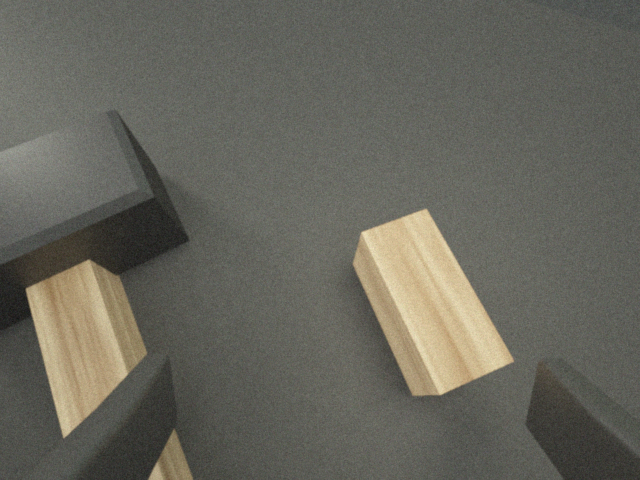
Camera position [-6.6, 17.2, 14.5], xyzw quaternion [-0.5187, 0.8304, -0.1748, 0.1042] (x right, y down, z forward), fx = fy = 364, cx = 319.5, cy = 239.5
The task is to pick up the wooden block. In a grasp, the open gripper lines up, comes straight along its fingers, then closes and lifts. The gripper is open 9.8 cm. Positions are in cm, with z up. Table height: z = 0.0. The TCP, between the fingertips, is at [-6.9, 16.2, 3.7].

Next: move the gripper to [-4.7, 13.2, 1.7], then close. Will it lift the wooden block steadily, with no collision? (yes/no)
yes
